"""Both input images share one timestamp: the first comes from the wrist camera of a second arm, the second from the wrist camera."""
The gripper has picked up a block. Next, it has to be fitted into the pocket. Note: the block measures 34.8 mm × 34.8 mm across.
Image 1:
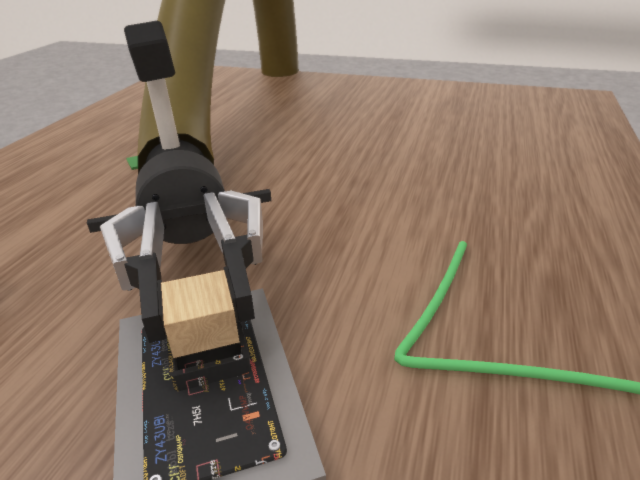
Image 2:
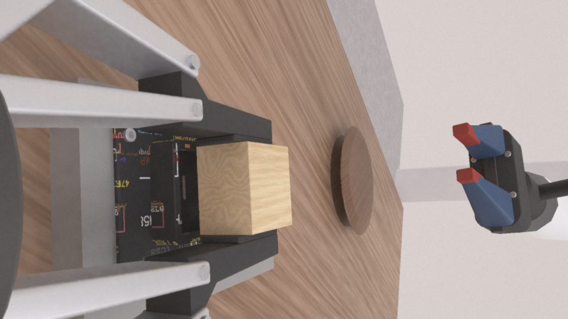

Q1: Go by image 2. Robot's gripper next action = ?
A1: It's lined up and straight, so guide it straight in.
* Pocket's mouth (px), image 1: (205, 339)
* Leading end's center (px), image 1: (203, 328)
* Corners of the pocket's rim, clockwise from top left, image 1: (171, 324), (232, 311), (242, 354), (175, 370)
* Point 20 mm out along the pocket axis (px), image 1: (199, 313)
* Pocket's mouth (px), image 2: (206, 190)
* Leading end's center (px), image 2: (222, 189)
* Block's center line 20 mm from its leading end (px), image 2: (263, 186)
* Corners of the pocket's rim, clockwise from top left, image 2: (178, 147), (227, 151), (231, 226), (181, 236)
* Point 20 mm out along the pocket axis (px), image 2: (245, 188)
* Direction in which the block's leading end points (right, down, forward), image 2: [-0.90, 0.08, 0.43]
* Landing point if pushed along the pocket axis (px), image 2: (206, 190)
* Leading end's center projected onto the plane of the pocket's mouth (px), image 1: (205, 338)
